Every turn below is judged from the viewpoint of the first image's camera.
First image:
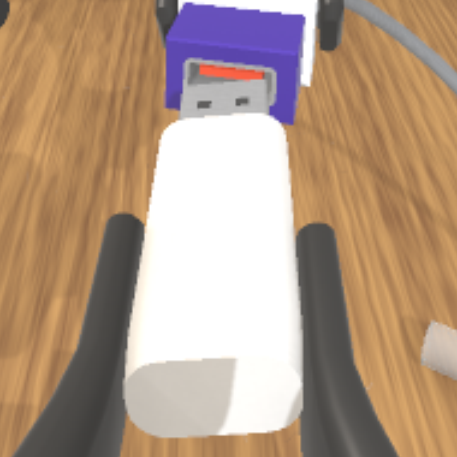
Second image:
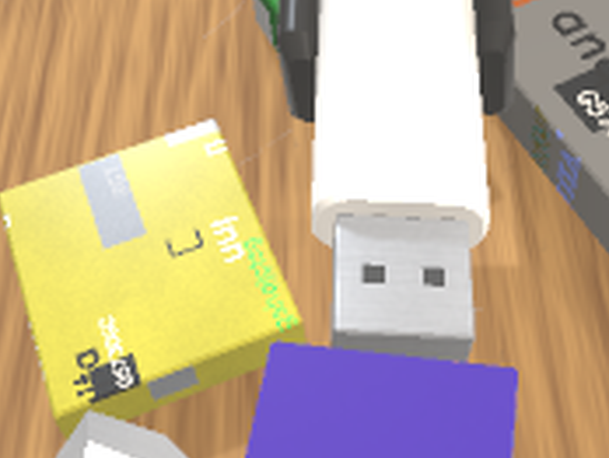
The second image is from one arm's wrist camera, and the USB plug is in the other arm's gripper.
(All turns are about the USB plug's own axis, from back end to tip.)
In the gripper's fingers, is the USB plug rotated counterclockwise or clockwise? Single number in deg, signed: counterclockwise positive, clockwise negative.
9
